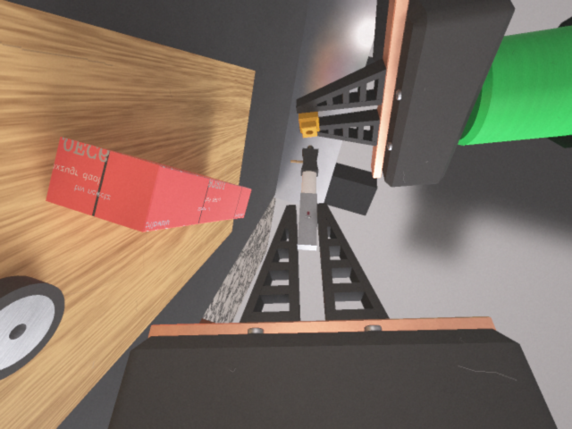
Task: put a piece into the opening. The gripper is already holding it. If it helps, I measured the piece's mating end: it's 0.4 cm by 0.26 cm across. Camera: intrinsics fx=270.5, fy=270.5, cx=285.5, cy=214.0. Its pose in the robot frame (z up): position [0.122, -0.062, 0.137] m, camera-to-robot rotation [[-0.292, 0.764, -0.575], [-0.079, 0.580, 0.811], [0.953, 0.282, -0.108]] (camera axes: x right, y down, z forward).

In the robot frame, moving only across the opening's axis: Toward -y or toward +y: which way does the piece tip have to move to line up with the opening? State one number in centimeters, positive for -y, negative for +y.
-0.2

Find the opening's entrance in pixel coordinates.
[309, 132]

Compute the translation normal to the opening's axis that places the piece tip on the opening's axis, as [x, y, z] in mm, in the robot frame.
[0.0, 1.8, 0.0]

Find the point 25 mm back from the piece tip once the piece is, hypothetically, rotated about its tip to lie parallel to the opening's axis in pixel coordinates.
[311, 179]

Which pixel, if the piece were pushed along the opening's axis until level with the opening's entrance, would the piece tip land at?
[309, 130]

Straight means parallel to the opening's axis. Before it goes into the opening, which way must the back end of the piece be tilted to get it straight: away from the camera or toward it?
The back end must be tilted 2° away from the camera.

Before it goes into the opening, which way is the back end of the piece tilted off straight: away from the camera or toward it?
The back end is tilted 2° toward the camera.

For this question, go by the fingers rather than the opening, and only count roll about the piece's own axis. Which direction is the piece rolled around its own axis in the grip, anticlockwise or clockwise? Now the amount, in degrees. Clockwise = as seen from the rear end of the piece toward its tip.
Can't tell exactly from this view: probably between 14° clockwise and 28° anticlockwise. I'd look again from closer, or from another side.

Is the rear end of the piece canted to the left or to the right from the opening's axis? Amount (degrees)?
3° left

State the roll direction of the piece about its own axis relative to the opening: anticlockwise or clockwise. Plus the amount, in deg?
Can't tell exactly from this view: somewhere between 36° clockwise and 7° anticlockwise. I'd look again from closer, or from another side.

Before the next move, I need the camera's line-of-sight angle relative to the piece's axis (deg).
39

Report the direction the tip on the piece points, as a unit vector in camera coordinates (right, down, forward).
[0.08, -0.80, 0.60]

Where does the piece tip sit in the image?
[310, 146]

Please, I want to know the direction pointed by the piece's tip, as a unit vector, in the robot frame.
[-0.98, 0.02, -0.22]

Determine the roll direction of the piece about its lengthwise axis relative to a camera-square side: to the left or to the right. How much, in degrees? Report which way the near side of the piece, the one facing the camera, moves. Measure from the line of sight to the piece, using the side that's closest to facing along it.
Can't tell exactly from this view: somewhere between 5° left and 38° right. I'd look again from closer, or from another side.

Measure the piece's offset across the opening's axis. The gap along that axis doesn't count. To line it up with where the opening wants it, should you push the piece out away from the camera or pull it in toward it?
Push out

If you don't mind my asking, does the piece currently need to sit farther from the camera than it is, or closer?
farther

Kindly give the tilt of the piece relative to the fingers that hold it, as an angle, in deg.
5
